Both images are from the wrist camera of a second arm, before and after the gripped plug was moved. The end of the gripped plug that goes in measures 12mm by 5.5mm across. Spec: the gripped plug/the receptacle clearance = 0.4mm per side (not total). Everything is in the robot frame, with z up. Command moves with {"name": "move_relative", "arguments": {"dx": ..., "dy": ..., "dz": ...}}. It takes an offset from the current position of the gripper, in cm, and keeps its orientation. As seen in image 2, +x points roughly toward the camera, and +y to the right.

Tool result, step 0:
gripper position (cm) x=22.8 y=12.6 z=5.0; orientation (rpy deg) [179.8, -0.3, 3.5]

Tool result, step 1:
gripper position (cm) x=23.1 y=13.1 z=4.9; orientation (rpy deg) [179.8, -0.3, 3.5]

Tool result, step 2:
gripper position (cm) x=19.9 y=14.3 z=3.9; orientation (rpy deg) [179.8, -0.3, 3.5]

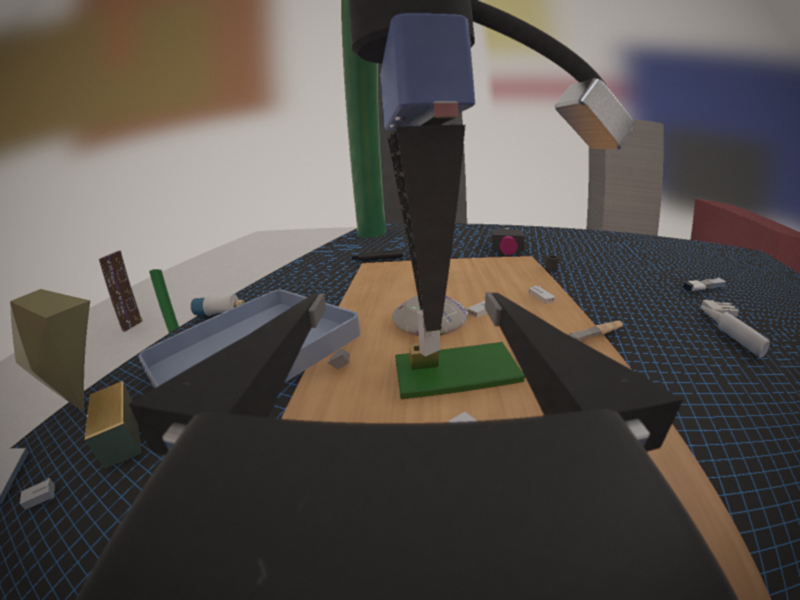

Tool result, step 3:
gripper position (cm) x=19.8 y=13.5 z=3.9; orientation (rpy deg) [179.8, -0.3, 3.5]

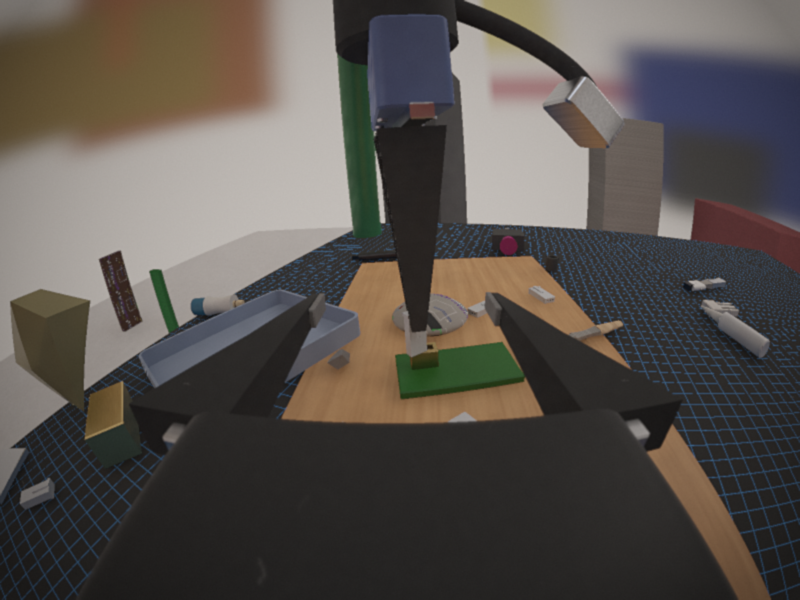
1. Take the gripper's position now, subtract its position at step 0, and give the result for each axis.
x=-3.0 y=0.9 z=-1.1
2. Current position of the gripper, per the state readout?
x=19.8 y=13.5 z=3.9
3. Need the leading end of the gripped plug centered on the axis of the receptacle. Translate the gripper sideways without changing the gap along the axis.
{"name": "move_relative", "arguments": {"dx": -0.6, "dy": 0.5, "dz": 0.0}}
